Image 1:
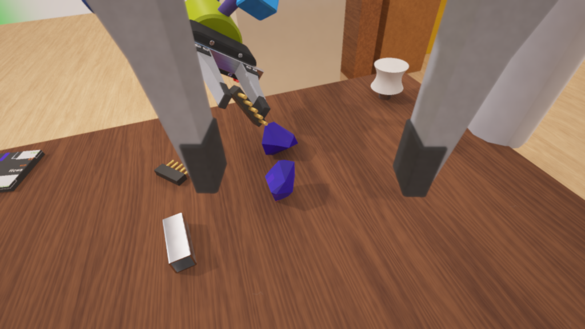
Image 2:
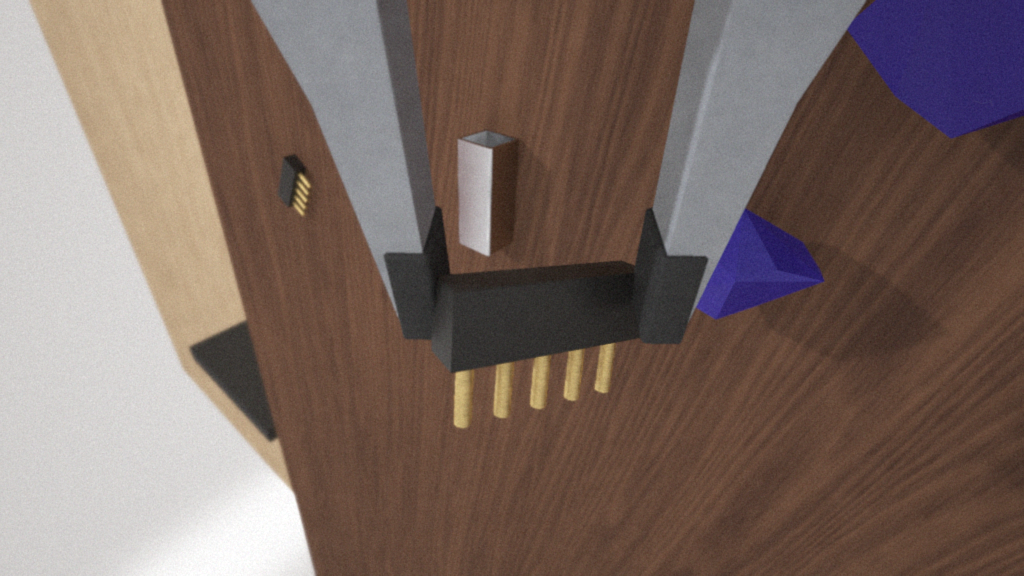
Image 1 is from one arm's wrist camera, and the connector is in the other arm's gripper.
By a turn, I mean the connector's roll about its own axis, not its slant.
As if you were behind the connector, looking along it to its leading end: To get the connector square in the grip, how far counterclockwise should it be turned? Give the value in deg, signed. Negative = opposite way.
-31.4
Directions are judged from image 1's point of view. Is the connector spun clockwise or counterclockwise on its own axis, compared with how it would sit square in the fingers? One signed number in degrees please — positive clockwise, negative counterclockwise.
31.4
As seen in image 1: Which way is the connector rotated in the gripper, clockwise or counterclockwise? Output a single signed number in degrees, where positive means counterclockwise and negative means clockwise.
-31.4
